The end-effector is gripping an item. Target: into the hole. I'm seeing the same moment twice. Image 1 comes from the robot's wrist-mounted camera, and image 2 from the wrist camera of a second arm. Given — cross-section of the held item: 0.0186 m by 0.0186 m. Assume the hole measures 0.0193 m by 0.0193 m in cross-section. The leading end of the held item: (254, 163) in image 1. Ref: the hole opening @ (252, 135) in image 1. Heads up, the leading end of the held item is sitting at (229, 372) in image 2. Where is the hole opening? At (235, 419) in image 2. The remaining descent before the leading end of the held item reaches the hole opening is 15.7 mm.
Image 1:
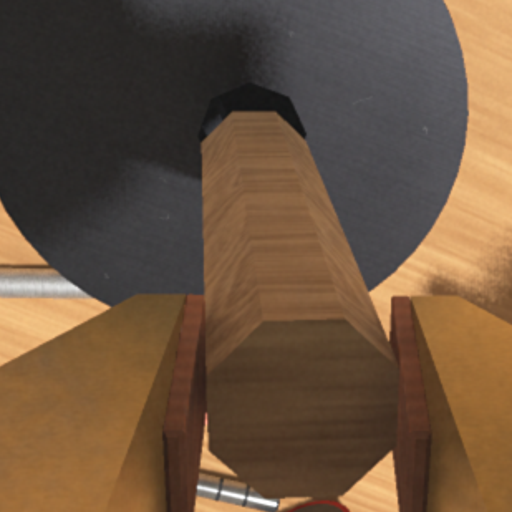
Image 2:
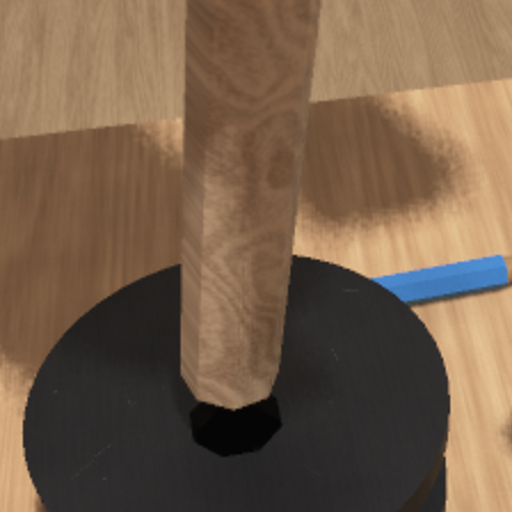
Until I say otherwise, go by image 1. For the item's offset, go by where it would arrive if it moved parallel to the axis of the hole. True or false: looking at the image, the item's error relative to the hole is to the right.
True

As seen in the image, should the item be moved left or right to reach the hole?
Left
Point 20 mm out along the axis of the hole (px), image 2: (223, 355)

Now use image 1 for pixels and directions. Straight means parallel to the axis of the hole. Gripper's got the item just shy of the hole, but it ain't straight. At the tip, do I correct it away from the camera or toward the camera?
Toward

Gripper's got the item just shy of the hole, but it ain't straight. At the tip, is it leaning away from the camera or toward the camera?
Away
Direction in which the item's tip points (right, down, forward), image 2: [-0.11, 0.65, 0.76]
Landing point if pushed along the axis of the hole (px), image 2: (239, 421)
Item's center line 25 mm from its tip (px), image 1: (261, 197)
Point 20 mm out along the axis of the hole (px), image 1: (248, 174)
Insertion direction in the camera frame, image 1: [-0.01, -0.47, 0.88]
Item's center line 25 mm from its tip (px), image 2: (235, 281)
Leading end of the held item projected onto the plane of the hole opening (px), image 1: (257, 133)

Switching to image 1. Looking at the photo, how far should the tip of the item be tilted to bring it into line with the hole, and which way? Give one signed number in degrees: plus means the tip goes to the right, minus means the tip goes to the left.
4°

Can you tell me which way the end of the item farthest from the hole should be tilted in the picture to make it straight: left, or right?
Left
